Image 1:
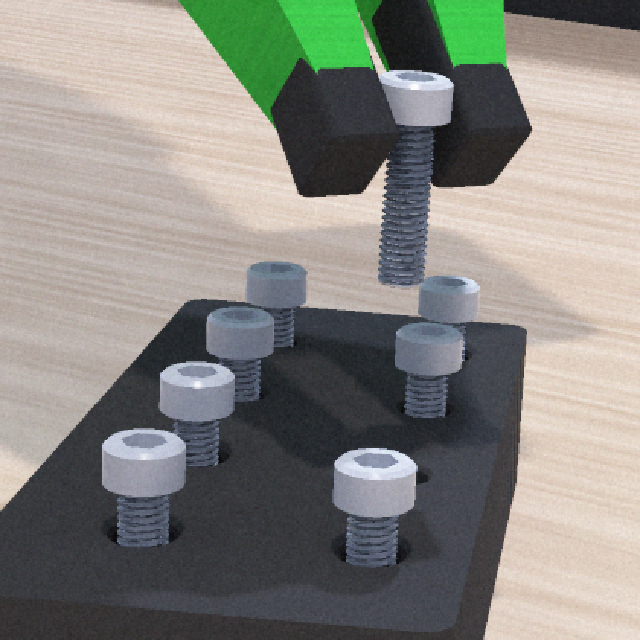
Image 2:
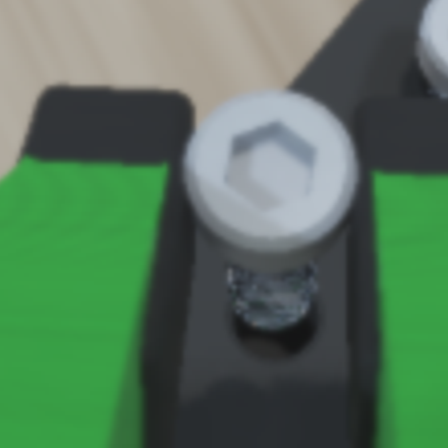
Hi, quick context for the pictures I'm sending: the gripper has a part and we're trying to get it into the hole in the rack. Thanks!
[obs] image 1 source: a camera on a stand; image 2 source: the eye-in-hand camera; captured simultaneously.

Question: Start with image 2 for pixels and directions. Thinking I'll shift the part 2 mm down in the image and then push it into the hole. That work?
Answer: Not yet. That move goes the wrong way. Tilt the part's rear end 2 deg down in the image, pivoting on its tip. Shift the part 2 mm up in the image. Then push it straight in.
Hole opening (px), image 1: (401, 473)
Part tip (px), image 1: (400, 281)
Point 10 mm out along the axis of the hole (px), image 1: (405, 384)
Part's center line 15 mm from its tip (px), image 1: (410, 142)
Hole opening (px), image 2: (275, 315)
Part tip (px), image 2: (271, 287)
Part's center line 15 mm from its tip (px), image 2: (271, 209)
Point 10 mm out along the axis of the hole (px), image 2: (275, 285)
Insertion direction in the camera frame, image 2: [-0.03, 0.47, 0.88]
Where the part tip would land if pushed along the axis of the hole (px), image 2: (272, 350)
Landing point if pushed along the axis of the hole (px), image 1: (391, 465)
